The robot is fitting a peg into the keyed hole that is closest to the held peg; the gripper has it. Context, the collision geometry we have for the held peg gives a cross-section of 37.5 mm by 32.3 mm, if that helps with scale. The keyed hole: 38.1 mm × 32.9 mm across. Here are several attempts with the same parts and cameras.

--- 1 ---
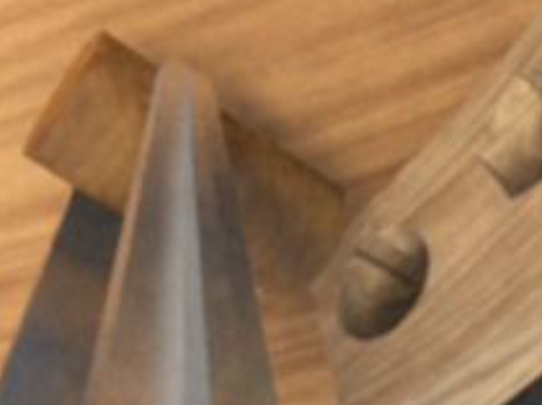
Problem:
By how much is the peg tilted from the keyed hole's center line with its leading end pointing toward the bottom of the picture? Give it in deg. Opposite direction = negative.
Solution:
0
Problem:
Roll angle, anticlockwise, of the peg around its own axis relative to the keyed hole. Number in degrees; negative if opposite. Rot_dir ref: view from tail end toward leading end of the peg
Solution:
0
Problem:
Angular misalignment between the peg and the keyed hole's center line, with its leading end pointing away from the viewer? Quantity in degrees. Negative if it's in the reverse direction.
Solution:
0
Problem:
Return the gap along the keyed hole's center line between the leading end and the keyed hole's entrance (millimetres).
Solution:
29.4

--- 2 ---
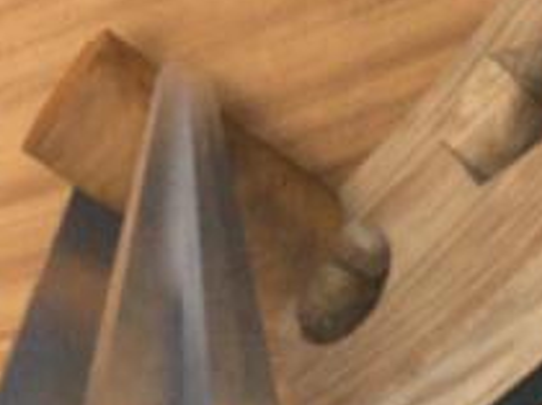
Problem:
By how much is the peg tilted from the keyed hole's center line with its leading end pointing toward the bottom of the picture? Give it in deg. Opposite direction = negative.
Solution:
2
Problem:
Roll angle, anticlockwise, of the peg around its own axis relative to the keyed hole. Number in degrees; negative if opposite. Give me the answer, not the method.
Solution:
-2
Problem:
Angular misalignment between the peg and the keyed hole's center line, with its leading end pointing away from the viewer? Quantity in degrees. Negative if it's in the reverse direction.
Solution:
1
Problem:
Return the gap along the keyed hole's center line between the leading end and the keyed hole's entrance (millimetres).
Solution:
12.3

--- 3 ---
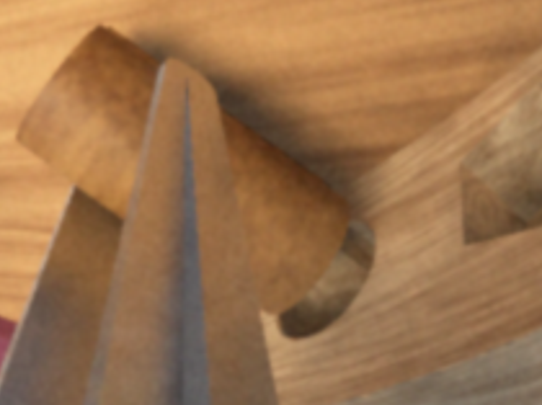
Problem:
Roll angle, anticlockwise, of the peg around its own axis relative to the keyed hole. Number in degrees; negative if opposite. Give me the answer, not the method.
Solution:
-1
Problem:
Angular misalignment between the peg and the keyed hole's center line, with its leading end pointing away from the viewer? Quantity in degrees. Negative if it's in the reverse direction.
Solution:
-7
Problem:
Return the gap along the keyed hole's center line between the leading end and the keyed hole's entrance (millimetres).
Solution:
9.5

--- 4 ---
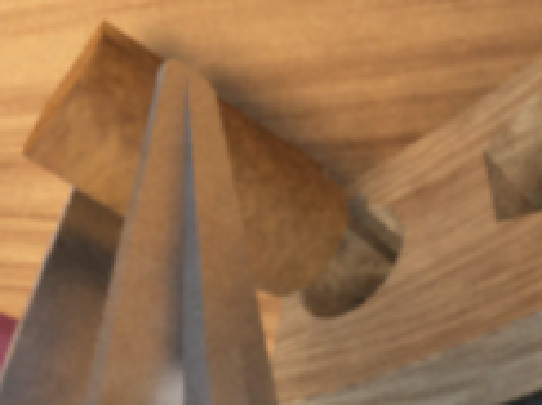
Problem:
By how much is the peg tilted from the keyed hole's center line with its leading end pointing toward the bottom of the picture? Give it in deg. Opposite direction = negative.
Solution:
-7
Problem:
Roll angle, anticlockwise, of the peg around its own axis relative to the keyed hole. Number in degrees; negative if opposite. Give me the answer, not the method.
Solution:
-8
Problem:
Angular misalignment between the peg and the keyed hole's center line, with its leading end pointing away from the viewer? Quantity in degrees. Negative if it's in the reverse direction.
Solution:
1
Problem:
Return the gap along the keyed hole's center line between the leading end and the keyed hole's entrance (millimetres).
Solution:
13.8
